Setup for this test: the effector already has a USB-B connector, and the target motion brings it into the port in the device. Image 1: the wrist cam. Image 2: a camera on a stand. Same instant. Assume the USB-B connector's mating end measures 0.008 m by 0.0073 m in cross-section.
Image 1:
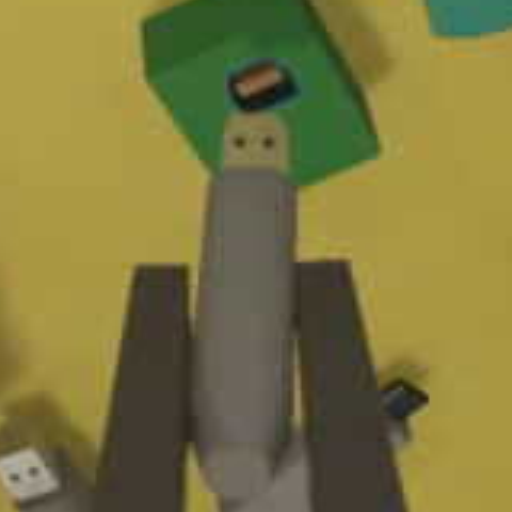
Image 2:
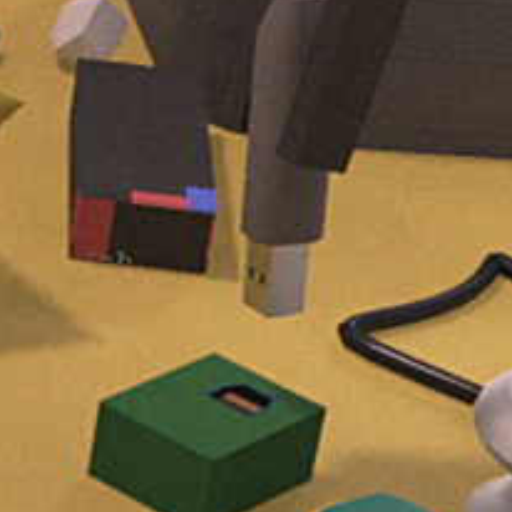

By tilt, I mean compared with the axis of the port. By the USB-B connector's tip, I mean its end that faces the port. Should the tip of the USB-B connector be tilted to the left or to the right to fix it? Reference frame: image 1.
The tip should be tilted to the left.
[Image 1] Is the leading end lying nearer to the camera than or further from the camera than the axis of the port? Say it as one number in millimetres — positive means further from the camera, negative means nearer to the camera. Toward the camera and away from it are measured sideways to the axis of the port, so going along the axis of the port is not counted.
-4
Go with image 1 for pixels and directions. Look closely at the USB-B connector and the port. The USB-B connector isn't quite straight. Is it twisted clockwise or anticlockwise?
clockwise
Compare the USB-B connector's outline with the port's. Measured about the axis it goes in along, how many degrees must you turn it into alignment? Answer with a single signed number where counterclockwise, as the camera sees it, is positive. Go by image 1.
+25 degrees
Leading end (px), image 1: (256, 134)
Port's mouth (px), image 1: (260, 86)
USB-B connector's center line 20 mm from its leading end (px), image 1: (249, 250)
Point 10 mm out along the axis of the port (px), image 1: (270, 133)
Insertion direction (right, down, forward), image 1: [-0.10, -0.55, 0.83]
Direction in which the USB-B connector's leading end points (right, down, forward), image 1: [0.06, -0.57, 0.82]
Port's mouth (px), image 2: (243, 398)
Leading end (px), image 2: (274, 309)
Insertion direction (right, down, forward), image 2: [-0.10, 0.85, 0.52]
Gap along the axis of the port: 14 mm
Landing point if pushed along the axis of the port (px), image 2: (258, 389)
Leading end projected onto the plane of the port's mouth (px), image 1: (243, 64)
